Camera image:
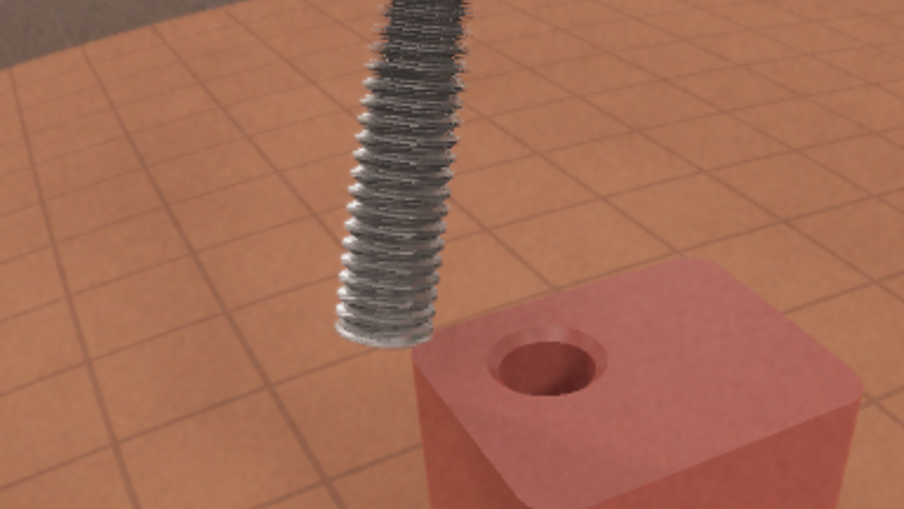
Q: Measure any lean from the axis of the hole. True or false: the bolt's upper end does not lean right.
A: false
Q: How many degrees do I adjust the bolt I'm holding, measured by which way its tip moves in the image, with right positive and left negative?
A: 12°
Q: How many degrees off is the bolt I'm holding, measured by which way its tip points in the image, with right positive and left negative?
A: -12°
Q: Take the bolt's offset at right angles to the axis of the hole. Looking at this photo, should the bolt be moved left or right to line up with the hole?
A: It should be moved right.
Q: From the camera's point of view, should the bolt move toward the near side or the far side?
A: Toward the far side.
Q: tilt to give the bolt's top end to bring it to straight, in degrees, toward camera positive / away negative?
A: +15°
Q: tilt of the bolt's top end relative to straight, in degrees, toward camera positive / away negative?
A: -15°
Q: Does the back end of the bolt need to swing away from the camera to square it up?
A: No
